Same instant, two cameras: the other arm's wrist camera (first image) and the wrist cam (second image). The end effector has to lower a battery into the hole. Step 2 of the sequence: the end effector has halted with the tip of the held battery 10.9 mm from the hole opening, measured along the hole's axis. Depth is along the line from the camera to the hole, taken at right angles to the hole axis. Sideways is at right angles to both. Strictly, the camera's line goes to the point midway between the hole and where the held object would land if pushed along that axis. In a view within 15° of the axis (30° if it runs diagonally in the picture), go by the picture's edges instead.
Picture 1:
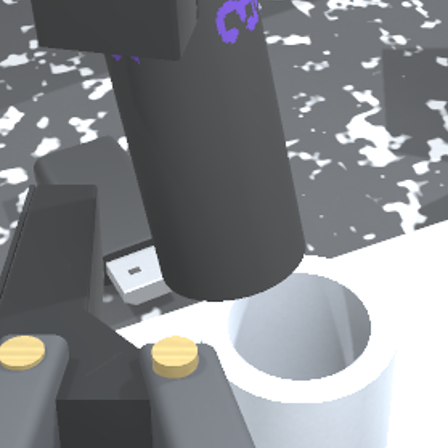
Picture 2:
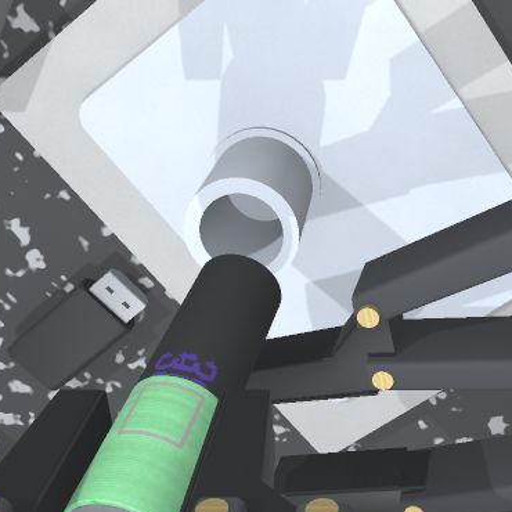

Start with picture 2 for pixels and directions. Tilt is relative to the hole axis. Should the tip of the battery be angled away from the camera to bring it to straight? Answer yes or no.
yes
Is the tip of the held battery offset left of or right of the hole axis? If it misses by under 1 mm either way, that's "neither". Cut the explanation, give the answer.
Right
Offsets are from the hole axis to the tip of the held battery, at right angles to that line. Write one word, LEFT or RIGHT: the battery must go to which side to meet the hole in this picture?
LEFT
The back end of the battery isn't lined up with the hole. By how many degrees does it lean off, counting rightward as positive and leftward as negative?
-3°
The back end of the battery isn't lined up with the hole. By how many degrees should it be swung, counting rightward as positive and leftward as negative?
+3°
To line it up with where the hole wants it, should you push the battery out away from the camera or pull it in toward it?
Pull in
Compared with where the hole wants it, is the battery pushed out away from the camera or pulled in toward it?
Pushed out
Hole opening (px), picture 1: [299, 323]
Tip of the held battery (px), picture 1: [234, 260]
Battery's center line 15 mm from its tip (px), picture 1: [210, 155]
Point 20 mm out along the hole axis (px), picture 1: [302, 208]
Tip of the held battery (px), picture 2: [240, 287]
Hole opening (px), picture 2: [241, 233]
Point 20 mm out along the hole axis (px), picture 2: [225, 269]
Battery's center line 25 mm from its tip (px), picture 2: [202, 365]
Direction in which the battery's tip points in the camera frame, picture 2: [0.15, -0.64, 0.75]
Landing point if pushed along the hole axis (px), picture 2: [248, 267]
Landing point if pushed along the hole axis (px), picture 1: [235, 320]
